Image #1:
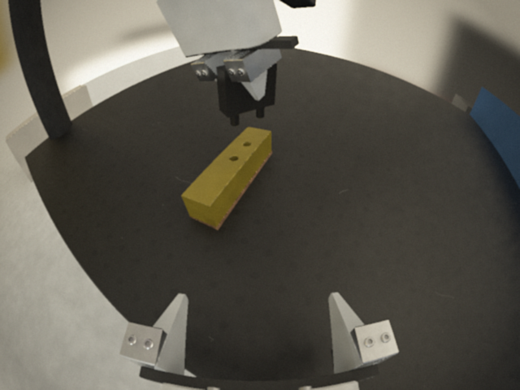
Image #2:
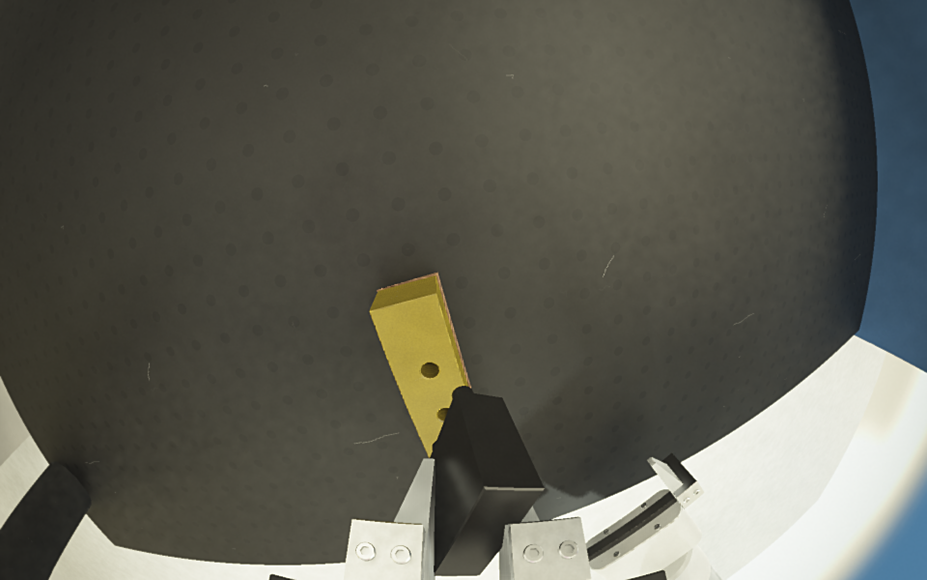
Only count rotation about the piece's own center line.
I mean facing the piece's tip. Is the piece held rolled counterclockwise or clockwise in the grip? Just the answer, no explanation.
counterclockwise
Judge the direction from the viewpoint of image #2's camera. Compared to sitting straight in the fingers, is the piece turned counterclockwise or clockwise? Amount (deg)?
clockwise, 19 degrees
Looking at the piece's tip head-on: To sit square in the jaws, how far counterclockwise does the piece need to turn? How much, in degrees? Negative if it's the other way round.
-19
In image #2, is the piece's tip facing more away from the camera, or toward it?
away
